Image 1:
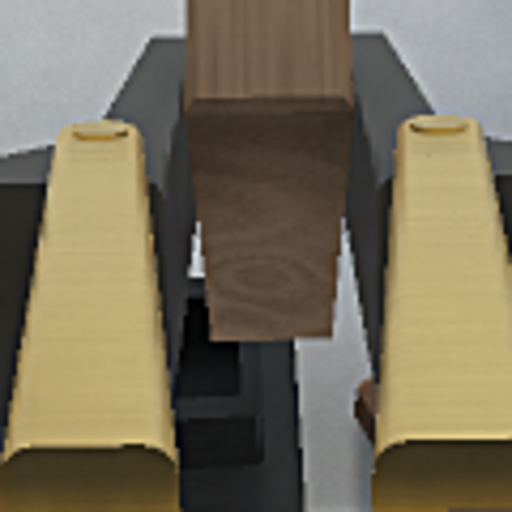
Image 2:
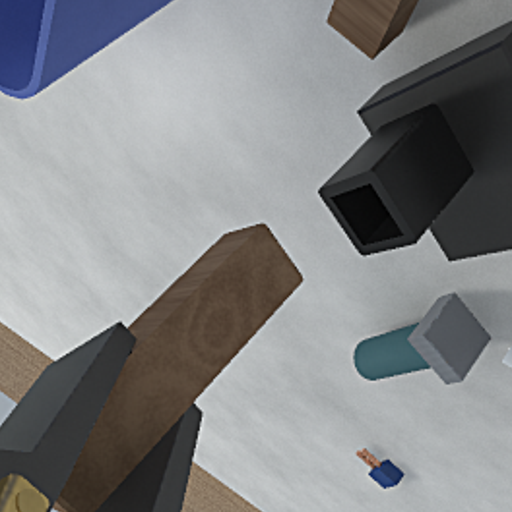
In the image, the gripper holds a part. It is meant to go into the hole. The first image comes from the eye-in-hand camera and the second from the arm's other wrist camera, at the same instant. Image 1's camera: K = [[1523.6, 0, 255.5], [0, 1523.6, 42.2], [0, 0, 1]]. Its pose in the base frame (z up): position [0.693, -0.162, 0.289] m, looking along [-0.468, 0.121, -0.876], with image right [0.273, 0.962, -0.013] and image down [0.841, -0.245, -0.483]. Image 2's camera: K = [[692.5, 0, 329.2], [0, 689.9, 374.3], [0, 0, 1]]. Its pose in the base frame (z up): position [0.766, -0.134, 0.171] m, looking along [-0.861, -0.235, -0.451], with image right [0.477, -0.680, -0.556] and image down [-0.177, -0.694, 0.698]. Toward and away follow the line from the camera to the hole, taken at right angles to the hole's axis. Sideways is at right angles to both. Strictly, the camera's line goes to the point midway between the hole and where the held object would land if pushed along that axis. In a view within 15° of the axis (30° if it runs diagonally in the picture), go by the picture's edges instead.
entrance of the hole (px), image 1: (187, 346)
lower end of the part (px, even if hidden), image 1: (271, 285)
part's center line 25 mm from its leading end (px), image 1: (270, 218)
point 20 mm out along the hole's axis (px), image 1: (180, 305)
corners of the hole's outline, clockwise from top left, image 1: (134, 299), (236, 294), (241, 395), (135, 401)
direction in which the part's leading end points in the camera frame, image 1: [0.01, 0.48, 0.88]
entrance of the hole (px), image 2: (366, 216)
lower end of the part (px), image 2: (266, 253)
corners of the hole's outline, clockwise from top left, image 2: (330, 197), (370, 183), (404, 235), (362, 245)
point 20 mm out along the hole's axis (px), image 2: (325, 261)
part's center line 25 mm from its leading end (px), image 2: (198, 323)
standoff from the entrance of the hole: 34.6 mm
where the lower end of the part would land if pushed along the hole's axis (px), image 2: (345, 171)
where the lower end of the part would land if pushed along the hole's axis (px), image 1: (272, 359)

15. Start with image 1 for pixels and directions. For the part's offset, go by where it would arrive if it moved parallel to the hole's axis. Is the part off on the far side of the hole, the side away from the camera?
No

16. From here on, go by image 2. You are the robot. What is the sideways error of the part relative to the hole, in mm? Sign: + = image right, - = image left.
-11.9 mm

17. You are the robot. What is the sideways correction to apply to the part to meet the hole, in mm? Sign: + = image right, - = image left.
+11.9 mm
